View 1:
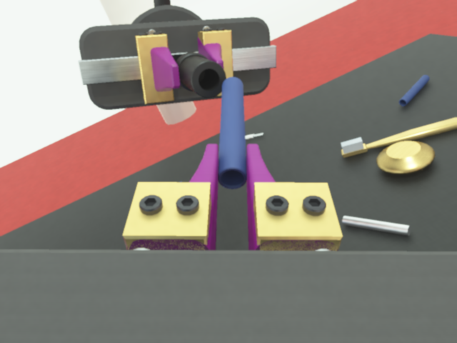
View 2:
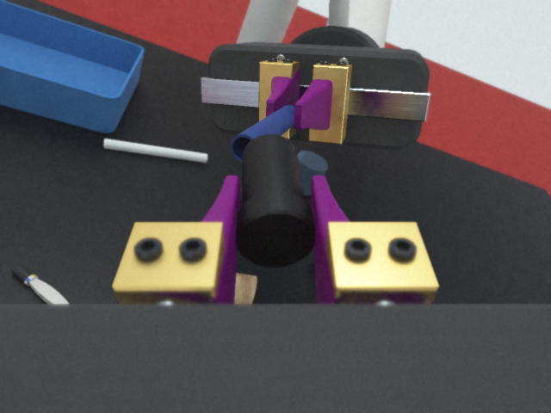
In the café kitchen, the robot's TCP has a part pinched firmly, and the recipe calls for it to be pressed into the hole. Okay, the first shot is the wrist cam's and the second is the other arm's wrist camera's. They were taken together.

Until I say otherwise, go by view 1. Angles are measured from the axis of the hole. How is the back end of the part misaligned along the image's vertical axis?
Tilted down
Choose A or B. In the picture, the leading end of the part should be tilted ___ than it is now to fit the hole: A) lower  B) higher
A
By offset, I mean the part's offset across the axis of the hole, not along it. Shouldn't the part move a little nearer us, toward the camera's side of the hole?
Yes
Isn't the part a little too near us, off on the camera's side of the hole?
No
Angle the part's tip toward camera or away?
toward
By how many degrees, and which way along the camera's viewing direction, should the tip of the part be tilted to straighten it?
7.7° toward the camera
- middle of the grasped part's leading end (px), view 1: (232,86)
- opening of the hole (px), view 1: (209,79)
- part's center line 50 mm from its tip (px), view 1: (232,154)
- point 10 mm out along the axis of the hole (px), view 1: (215,82)
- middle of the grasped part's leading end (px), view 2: (243,148)
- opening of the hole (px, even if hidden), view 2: (269,157)
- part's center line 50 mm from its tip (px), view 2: (282,120)
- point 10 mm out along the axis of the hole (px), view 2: (268,140)
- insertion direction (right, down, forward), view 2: [0.05, 0.64, -0.76]
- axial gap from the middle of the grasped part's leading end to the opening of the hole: 10 mm
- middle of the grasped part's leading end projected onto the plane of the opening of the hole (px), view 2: (243,164)
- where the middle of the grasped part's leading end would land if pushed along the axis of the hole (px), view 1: (226,83)
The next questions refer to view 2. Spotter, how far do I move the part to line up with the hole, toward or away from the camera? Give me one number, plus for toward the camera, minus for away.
+3 mm
